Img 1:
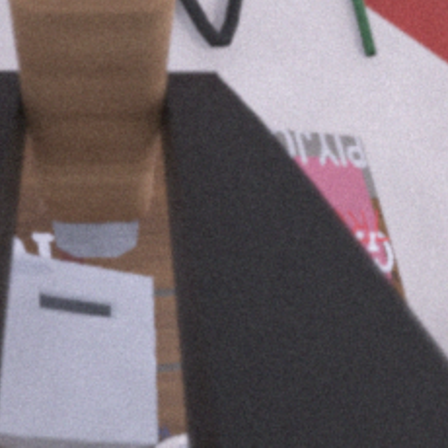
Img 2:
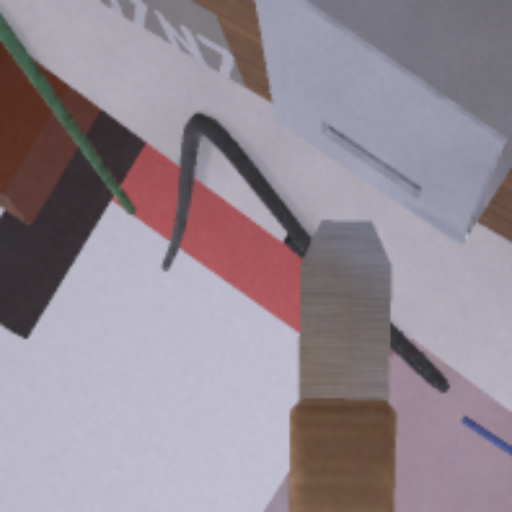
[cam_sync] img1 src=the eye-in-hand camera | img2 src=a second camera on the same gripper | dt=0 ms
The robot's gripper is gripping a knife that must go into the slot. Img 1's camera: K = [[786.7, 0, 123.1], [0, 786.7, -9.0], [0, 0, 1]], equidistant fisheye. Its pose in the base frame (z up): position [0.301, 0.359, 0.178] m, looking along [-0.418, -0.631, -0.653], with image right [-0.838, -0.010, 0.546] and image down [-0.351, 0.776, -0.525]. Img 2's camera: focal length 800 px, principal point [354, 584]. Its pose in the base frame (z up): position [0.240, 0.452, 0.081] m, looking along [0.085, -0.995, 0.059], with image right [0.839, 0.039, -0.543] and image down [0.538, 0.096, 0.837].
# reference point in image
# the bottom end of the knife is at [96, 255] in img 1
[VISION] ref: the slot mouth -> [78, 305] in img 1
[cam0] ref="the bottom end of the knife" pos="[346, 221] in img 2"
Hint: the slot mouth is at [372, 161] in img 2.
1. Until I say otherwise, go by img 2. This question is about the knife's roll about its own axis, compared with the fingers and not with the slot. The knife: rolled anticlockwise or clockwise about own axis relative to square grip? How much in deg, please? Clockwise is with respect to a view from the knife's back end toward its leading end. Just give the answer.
1° anticlockwise

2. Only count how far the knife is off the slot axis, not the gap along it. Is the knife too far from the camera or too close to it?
Too far from the camera, by 9.7 mm.
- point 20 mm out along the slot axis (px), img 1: [127, 283]
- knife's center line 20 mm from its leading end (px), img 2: [344, 332]
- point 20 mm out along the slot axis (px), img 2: [309, 261]
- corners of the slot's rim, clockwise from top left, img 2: [326, 125], [419, 188], [417, 196], [326, 134]
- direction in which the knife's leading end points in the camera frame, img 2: [0.02, -1.00, -0.09]
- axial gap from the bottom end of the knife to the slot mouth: 7.8 mm
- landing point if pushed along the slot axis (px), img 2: [369, 184]
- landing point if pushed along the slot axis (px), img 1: [78, 264]
